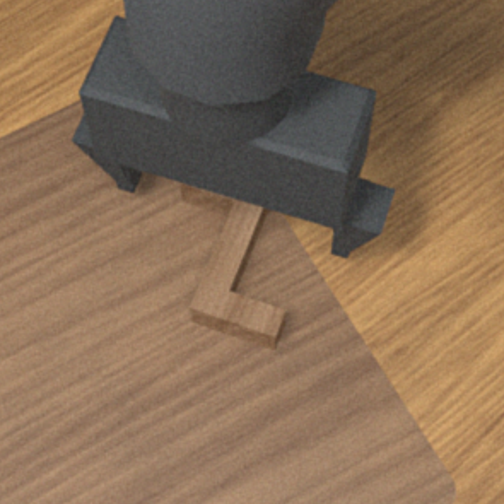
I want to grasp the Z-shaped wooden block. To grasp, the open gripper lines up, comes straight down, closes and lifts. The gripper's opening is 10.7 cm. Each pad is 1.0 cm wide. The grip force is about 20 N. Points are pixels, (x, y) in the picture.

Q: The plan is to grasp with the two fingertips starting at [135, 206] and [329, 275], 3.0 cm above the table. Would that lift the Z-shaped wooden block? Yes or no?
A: No
